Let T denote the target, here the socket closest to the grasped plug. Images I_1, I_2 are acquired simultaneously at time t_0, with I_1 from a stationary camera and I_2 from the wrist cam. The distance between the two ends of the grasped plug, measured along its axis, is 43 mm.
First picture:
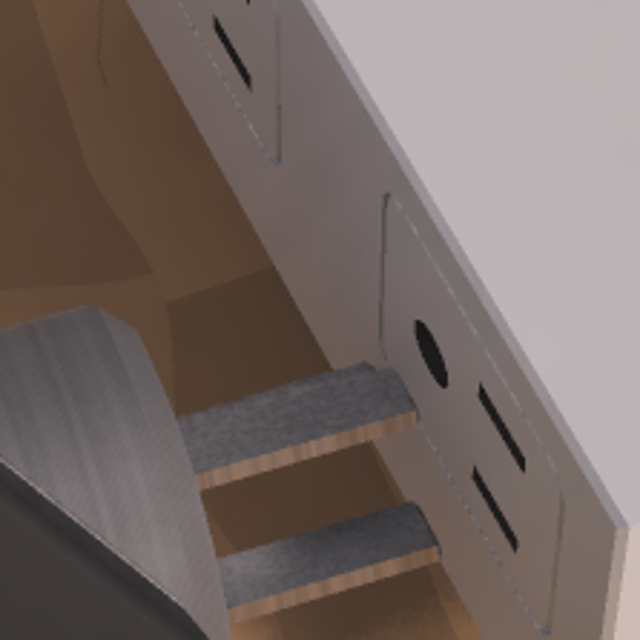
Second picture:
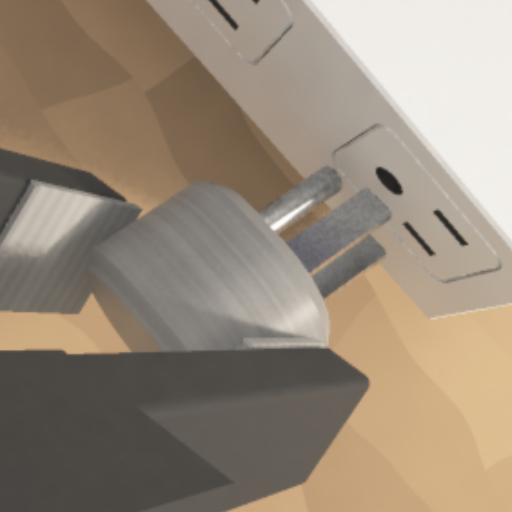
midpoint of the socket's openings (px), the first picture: [466, 414]
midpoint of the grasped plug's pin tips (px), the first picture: [400, 427]
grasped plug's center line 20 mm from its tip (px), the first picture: [155, 499]
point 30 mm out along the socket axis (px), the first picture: [104, 576]
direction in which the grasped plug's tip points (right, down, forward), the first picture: [0.95, -0.23, 0.22]
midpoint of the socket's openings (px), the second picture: [413, 209]
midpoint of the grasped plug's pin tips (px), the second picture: [357, 200]
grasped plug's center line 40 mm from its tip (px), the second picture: [159, 340]
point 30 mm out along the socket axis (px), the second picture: [283, 338]
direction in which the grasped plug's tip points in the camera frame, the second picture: [0.74, -0.59, 0.31]
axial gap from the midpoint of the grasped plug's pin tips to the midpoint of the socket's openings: 2.4 mm
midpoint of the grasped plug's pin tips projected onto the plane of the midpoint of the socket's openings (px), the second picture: [367, 191]
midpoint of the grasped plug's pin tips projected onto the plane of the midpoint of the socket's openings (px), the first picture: [427, 415]

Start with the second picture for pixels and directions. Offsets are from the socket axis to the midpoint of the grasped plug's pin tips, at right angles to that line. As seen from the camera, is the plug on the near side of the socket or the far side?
far

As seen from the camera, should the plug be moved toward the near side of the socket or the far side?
near

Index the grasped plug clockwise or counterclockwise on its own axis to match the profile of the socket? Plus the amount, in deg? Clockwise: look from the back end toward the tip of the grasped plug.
clockwise, 27°

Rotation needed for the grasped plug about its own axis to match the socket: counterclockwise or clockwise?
clockwise

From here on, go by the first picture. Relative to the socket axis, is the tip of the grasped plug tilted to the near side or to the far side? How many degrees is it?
near side, 4°
